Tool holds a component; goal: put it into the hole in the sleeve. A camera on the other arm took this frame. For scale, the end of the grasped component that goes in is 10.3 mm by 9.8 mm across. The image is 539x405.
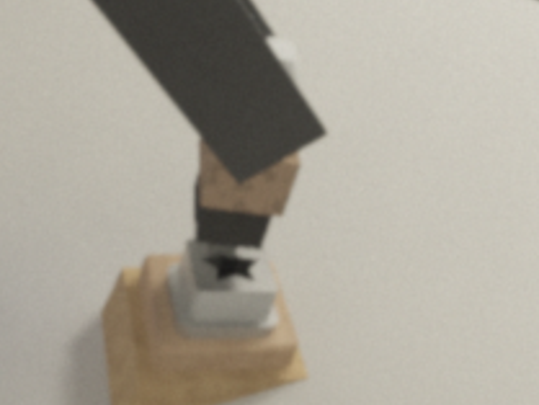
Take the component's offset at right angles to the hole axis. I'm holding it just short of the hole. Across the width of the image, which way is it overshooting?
To the left.
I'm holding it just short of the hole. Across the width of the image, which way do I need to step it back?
To the right.
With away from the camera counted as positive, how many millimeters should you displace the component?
-5 mm
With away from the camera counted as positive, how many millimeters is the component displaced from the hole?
5 mm
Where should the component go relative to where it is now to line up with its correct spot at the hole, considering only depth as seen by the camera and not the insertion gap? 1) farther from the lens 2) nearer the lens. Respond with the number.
2
